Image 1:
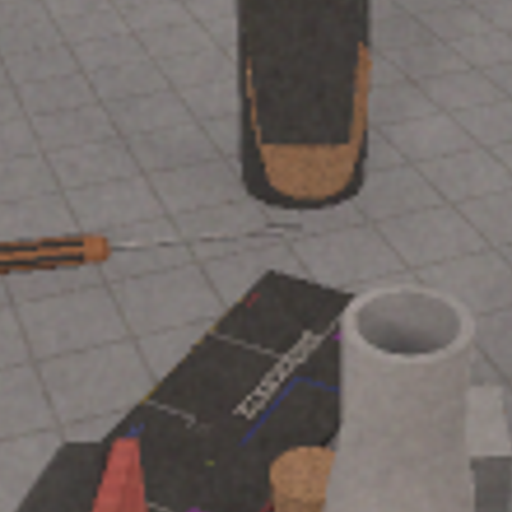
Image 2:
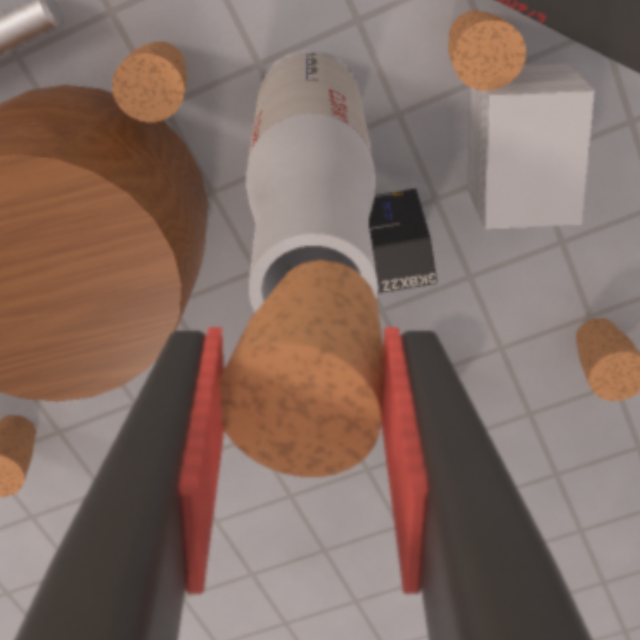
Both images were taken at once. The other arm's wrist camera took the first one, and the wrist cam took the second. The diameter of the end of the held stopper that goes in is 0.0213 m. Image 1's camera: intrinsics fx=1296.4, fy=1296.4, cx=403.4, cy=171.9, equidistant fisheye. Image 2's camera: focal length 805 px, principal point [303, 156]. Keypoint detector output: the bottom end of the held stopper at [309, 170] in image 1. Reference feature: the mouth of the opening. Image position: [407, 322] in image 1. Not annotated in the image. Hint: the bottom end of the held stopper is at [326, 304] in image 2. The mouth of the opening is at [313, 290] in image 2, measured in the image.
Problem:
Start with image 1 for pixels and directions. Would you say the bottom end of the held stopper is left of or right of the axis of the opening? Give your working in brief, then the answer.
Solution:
Leading end at [309, 170], opening at [407, 322]
Gap along the axis ≈ 35.2 mm
Pushed straight in, it lands at [310, 316]
Its miss has a component of 97.5 px left
Scale that way ≈ 4.82 px/mm
Offset = 97.5 / 4.82 = 20.2 mm
Final answer: Left

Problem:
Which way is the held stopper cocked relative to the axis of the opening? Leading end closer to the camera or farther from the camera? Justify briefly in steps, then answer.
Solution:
If it were straight, the held stopper would be seen about 60° from end-on
It's seen about 49° from end-on
Its rear end leans 60 - 49 = 11° closer to the camera, so its leading end points farther from the camera
Final answer: Farther

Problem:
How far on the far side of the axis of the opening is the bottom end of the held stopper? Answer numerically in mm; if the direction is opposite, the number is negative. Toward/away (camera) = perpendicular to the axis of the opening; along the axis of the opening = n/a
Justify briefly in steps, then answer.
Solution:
Image 1: leading end at [309, 170], opening at [407, 322]
Image 2: leading end at [326, 304], opening at [313, 290]
Let g be the gap along the axis, d the offset away from image 1's camera, and s the offset to the right in image 1
s ≈ -20.2 mm
In image 1 it looks 28.5 mm out along the axis: 0.8 g + 0.6 d + 0.03 s = 28.5
In image 2 it looks 2.1 mm across the axis (right is positive): 1.0 d - 0.03 s = 2.1
Solving: g = 35.3 mm, d = 1.5 mm
Final answer: 1.5
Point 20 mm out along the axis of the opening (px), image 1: [411, 241]
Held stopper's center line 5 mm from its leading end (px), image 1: [309, 150]
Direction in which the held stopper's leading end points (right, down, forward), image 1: [-0.04, 0.76, 0.65]
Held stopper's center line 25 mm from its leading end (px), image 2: [297, 410]
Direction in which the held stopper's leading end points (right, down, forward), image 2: [0.18, -0.40, 0.90]
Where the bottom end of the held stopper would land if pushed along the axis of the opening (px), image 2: [321, 205]
